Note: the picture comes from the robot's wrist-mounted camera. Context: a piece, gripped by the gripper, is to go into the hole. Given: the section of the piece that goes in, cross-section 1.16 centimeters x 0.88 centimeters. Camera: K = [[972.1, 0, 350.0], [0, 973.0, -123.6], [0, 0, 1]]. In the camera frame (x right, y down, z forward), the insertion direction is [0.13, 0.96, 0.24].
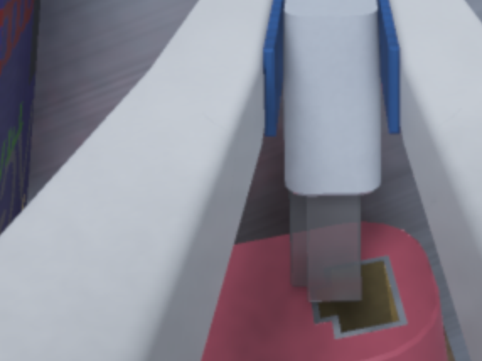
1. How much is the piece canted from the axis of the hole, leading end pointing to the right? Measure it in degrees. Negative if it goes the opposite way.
-8
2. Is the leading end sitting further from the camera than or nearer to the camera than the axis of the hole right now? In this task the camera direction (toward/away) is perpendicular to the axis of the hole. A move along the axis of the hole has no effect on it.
Further
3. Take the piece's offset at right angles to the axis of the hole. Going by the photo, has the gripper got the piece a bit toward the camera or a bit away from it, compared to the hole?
A bit away from the camera, 3.4 mm.
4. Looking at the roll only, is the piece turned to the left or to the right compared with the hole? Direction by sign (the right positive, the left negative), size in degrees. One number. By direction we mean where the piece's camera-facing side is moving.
-6
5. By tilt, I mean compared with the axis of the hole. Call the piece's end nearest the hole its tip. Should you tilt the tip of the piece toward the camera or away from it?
away
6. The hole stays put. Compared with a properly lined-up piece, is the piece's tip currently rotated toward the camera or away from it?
The tip is rotated 4° toward the camera.
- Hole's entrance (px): (363, 295)
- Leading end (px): (334, 276)
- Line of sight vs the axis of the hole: 53°
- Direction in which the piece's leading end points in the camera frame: [0.01, 0.99, 0.15]
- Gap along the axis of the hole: 1.0 mm
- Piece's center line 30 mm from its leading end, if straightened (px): (300, 64)
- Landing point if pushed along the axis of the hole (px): (335, 282)
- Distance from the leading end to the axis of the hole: 4.7 mm
